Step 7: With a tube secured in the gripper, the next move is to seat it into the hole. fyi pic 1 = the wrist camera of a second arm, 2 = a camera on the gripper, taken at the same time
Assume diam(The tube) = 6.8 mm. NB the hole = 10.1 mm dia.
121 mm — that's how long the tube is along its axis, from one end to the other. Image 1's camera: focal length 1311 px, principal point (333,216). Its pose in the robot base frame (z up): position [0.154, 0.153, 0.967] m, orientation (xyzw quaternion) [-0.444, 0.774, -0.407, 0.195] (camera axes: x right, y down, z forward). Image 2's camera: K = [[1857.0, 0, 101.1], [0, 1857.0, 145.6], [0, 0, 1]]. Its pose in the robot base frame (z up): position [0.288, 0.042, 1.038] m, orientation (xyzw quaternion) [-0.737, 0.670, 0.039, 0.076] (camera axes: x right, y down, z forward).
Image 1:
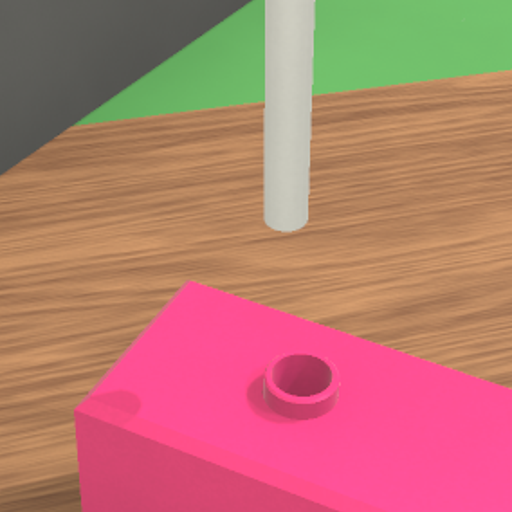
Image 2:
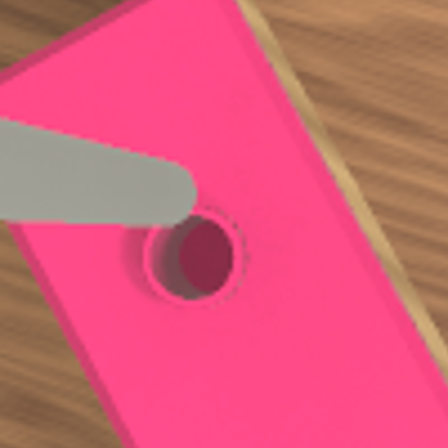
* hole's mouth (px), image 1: (301,375)
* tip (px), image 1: (285,217)
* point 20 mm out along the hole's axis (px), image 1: (307,280)
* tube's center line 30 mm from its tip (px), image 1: (289,49)
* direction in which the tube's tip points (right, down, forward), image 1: [-0.04, 0.79, 0.62]
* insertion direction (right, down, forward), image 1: [-0.06, 0.80, 0.59]
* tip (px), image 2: (163,193)
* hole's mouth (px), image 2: (191,257)
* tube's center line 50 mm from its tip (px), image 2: (60,178)
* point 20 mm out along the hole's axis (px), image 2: (171,257)
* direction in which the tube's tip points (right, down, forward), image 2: [0.19, 0.05, 0.98]
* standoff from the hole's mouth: 0.0279 m
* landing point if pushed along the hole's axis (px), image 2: (193,201)
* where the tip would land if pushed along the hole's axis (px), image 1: (279,351)
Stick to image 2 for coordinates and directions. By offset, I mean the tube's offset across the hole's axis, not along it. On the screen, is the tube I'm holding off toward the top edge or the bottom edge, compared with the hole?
top
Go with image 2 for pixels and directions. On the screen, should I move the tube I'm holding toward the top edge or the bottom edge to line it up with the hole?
bottom
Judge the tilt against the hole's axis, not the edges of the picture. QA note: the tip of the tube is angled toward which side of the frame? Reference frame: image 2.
Right
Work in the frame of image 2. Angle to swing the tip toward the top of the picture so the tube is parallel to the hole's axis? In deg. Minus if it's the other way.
-1
